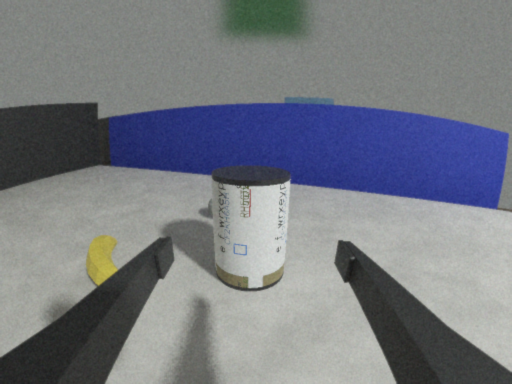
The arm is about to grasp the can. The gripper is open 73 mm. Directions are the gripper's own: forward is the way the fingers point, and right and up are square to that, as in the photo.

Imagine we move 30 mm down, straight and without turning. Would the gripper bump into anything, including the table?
No.

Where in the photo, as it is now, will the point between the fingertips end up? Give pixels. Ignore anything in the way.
(253, 303)

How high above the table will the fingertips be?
69 mm

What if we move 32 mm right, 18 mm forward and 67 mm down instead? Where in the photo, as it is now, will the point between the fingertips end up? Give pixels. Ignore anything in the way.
(303, 325)
